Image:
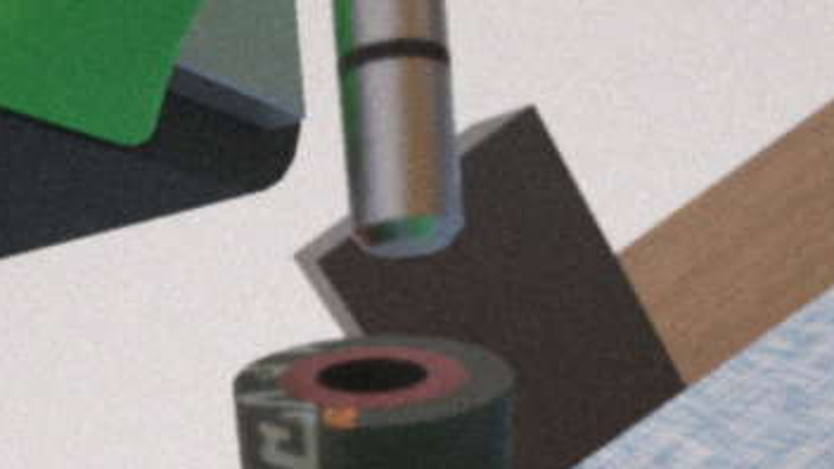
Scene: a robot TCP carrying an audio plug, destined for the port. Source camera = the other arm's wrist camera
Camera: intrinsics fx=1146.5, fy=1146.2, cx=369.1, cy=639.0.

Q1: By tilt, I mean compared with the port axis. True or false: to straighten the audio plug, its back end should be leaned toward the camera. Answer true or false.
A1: true
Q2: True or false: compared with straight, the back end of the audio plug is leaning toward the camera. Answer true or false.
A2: false
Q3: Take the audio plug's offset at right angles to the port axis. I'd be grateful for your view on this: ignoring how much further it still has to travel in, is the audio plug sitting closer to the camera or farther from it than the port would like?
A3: closer
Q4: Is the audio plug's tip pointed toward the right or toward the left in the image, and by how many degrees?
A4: Toward the right, 3°
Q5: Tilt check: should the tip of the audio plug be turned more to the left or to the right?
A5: left
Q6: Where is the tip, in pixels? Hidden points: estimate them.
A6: (408,247)
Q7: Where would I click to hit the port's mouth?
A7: (372,376)
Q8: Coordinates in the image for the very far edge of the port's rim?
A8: (372,358)
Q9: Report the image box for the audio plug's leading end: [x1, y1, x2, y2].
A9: [369, 238, 447, 256]
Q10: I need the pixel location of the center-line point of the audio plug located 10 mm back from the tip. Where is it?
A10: (393,61)
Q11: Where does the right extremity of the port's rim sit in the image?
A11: (429,374)
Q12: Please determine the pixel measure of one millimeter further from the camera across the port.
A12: 5.3
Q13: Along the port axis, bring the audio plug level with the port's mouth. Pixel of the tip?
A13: (410,380)
